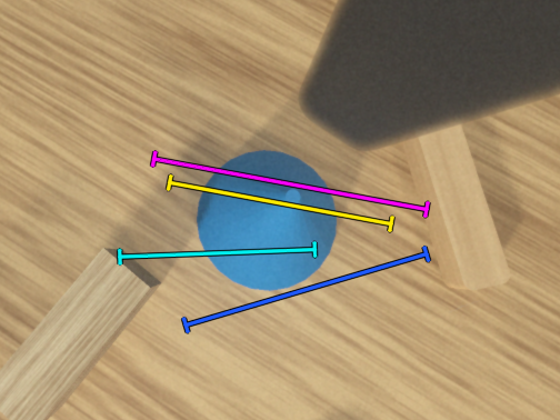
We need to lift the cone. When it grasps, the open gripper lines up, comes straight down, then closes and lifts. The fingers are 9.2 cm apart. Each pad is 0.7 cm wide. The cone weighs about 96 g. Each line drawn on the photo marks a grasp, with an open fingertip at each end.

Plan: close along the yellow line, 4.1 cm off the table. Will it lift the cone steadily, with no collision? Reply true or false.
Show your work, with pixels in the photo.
Open fingertips: [169, 182] and [391, 223]
Way in: clear.
The fingers overlap it by 3.7 cm from their tips.
Width at the pads: 3.4 cm
Once gripped, the pads press on it about 25° from head-on.
Weight: about 96 g
Center of mass: [271, 214], 0.3 cm horizontally from the middle of where it's gripped
The pads can hold that.
Answer: true
